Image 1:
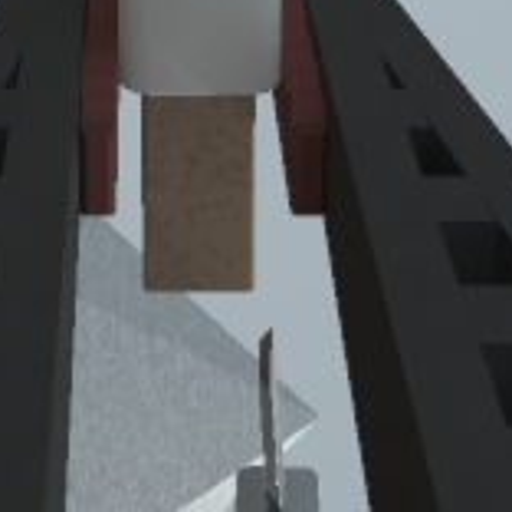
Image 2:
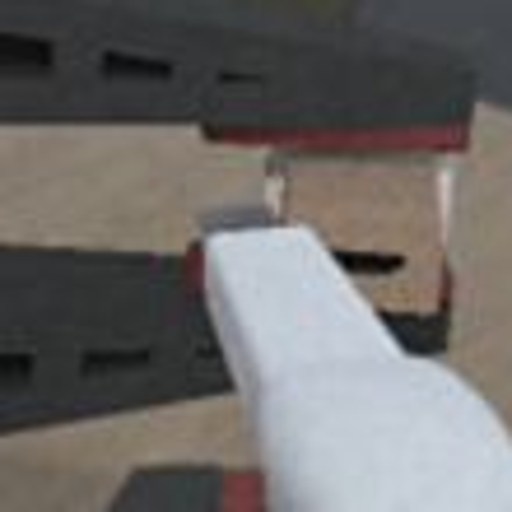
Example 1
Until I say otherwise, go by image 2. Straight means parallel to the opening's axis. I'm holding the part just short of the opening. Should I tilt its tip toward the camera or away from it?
Toward the camera.
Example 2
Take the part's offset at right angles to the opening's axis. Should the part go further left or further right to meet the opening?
right
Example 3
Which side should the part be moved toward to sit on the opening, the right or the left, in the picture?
right
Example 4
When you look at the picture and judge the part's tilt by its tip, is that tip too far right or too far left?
The tip is too far left.
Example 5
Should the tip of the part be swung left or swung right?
It should be swung right.
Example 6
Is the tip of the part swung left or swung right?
It's swung left.
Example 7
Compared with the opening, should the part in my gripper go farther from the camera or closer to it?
It should go farther from the camera.
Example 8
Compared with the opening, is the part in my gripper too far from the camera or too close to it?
It's too close to the camera.
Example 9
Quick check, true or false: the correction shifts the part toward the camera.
False
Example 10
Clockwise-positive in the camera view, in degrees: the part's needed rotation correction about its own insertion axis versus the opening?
6°
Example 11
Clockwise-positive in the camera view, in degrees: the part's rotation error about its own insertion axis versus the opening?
-6°
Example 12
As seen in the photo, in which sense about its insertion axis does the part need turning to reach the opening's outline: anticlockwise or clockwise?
clockwise
